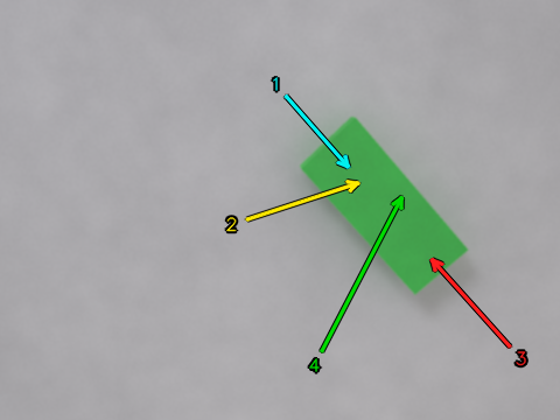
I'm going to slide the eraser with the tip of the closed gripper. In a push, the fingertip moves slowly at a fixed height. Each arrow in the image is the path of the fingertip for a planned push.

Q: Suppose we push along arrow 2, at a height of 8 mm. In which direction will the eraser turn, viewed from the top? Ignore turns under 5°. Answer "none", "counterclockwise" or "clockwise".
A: clockwise
